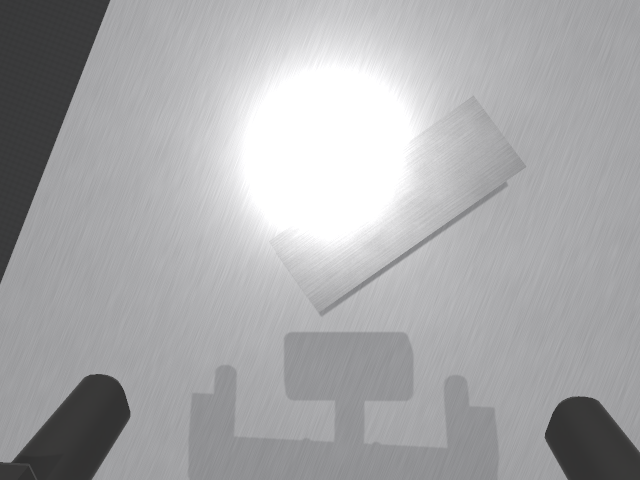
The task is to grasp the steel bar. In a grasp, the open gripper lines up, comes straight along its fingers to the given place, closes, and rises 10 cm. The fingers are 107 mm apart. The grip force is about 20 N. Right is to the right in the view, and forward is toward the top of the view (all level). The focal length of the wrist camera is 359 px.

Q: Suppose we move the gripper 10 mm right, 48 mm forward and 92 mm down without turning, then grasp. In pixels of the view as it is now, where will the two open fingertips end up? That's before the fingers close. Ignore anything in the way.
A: (250, 230) and (459, 236)

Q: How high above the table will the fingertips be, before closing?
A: 19 mm

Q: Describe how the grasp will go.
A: It slips out of the fingers as they lift.

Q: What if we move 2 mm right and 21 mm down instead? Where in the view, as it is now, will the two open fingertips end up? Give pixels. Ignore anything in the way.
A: (173, 369) and (510, 384)

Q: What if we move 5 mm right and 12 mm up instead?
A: (120, 419) and (601, 444)

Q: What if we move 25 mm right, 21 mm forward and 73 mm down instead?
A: (273, 287) and (508, 295)

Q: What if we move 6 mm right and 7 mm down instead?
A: (164, 387) and (554, 406)

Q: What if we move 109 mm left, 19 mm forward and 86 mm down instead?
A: (20, 285) and (223, 292)

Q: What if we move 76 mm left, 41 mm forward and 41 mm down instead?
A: (2, 243) and (274, 251)
